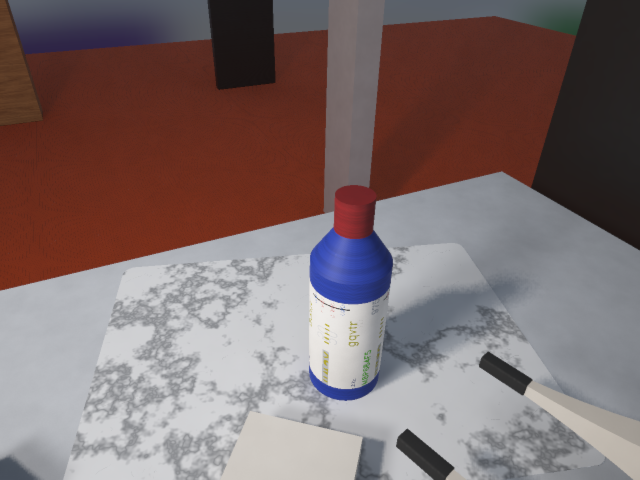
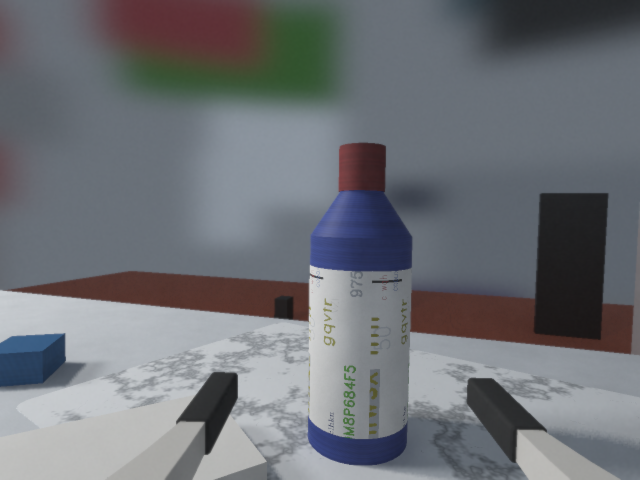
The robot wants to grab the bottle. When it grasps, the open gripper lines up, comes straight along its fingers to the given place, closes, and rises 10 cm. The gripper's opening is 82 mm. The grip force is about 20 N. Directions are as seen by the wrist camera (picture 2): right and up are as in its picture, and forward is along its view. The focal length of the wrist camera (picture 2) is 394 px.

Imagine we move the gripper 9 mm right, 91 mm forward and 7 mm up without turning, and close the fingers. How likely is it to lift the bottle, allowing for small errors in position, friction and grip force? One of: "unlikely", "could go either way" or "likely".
likely
